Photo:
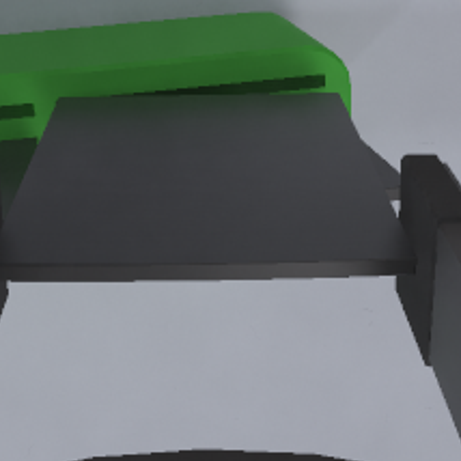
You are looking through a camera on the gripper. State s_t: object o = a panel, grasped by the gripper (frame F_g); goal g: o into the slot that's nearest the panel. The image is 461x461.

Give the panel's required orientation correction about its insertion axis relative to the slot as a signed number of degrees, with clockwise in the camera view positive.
-2°
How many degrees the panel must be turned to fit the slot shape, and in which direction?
2° counterclockwise
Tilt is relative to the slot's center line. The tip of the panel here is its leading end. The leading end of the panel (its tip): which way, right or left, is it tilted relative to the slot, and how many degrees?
Right, 11°
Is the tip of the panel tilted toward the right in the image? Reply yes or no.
yes
